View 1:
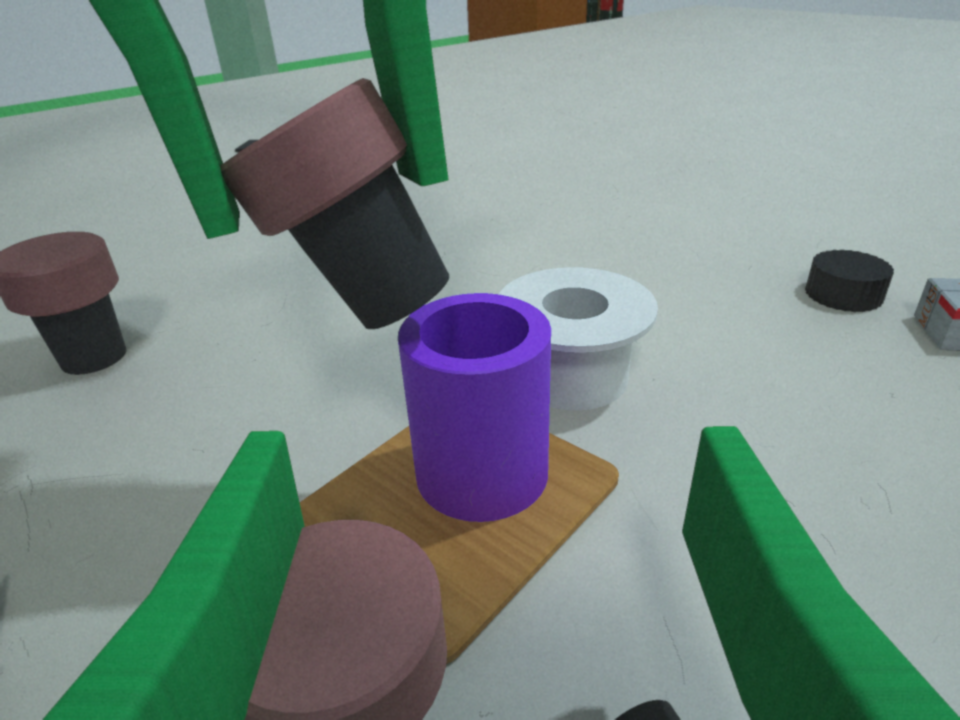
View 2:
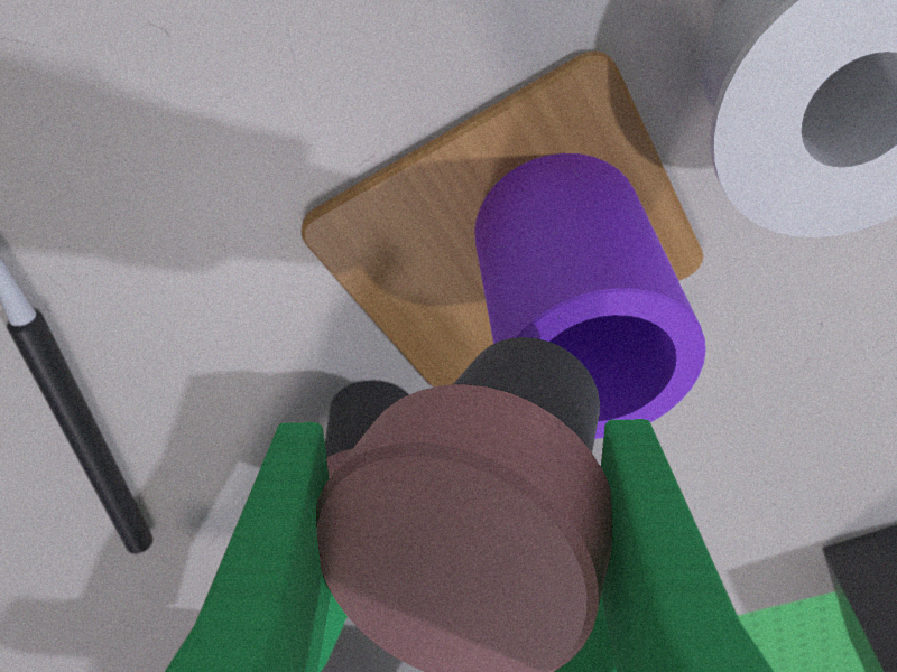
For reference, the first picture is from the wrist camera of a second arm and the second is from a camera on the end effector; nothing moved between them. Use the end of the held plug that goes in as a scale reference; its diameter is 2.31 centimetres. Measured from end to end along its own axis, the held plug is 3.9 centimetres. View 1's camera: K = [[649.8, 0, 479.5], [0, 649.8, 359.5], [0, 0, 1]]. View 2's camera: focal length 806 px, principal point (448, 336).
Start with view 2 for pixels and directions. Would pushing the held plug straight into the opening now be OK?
Not yet. Swing the held plug's rear end 18° right and 21° farther from the camera, pivoting on its leading end. Move the held plug 11.9 mm right and 6.6 mm farther from the camera. Then guide it straight in.
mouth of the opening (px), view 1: (474, 328)
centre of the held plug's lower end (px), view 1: (406, 299)
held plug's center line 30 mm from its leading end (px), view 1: (321, 168)
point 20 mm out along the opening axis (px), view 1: (469, 241)
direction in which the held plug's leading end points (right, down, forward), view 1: [0.48, 0.78, 0.40]
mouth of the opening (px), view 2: (603, 371)
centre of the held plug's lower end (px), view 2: (530, 399)
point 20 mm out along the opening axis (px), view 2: (635, 469)
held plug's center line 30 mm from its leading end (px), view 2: (470, 523)
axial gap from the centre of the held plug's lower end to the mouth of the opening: 8.3 mm
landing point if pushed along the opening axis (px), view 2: (522, 361)
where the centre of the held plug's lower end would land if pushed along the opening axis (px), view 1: (410, 334)

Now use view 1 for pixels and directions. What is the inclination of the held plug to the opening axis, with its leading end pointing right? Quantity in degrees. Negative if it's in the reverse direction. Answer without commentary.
26

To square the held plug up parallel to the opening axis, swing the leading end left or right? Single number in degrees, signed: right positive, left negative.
-26

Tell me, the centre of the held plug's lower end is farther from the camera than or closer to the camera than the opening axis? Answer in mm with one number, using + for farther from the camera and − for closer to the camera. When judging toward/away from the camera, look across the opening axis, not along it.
-0.1
